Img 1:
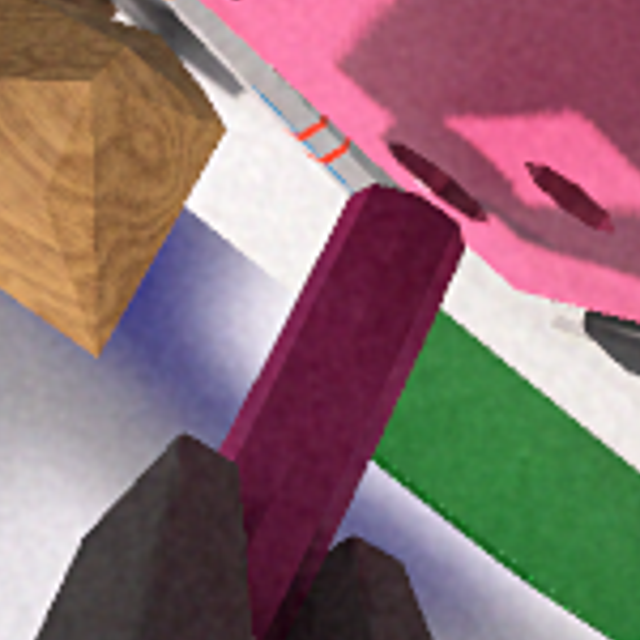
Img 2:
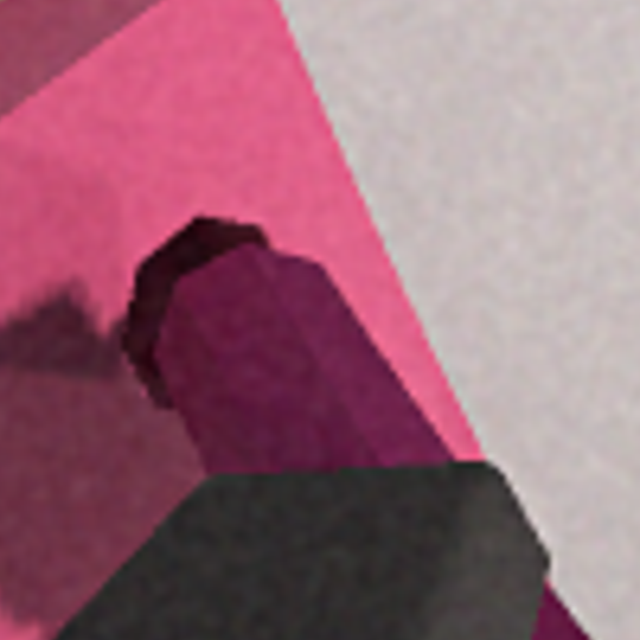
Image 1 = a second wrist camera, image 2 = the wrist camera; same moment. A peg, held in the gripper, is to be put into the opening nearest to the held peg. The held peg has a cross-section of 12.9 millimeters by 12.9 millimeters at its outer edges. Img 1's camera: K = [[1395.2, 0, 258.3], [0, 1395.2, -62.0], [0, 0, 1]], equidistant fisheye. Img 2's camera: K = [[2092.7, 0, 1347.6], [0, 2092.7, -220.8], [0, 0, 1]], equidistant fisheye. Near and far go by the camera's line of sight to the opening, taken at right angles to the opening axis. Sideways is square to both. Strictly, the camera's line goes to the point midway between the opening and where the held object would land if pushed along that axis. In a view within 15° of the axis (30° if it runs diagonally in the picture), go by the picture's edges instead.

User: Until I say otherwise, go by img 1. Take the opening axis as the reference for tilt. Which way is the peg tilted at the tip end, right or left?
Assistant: Left
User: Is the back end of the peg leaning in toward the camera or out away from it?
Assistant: toward
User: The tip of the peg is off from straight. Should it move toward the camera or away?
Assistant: toward
